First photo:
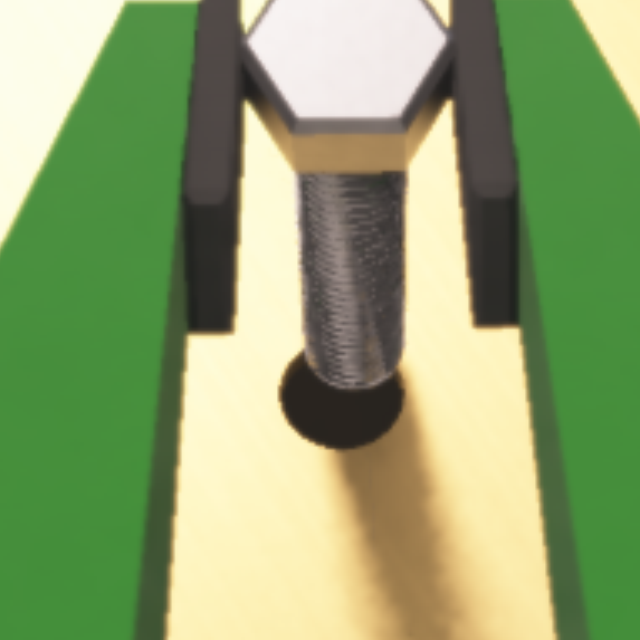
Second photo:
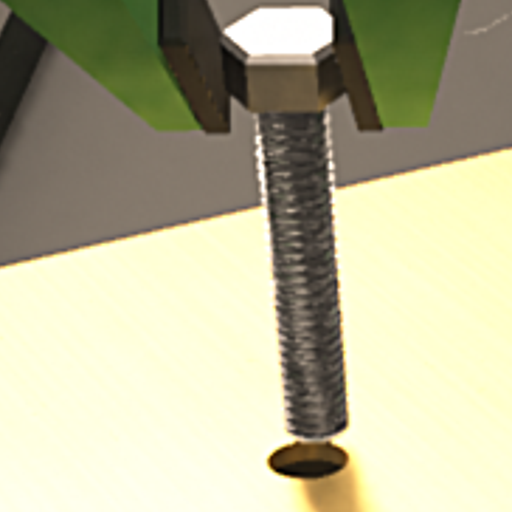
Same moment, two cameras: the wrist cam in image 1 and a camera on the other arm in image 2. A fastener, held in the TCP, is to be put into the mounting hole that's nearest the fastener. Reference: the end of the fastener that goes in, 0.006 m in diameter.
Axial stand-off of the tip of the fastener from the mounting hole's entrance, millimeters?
2.0 mm
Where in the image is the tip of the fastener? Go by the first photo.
(354,344)
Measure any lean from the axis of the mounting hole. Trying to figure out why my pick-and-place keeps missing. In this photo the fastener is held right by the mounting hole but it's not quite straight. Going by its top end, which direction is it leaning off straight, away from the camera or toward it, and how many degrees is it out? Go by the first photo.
Toward the camera, 4.1°
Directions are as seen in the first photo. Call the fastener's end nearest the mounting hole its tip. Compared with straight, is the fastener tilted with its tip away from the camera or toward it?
It's tilted with its tip away from the camera.
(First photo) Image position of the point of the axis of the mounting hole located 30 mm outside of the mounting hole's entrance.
(333,118)
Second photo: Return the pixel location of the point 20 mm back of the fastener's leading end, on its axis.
(300,216)
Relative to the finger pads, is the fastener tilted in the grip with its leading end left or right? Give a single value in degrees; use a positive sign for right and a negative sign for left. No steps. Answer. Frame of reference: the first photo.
0.0
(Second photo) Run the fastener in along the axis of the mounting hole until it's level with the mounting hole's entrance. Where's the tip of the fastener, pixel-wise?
(318,448)
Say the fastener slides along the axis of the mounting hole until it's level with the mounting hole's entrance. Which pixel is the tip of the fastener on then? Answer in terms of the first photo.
(354,360)
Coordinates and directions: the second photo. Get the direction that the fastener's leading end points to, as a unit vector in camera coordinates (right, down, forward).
[0.02, 0.80, 0.61]
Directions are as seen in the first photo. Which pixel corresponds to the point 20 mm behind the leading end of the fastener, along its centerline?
(350,188)
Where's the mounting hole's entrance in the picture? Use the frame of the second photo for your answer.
(307,459)
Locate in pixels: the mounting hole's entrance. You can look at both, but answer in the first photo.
(341,392)
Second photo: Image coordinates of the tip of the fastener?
(317,427)
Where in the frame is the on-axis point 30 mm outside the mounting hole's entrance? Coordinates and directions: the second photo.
(282,125)
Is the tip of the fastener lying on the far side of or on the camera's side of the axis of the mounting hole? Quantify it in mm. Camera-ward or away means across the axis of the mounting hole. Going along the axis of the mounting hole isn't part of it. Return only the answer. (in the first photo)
far side, 2.0 mm
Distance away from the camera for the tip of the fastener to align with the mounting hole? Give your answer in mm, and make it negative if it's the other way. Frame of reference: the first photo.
-2.0
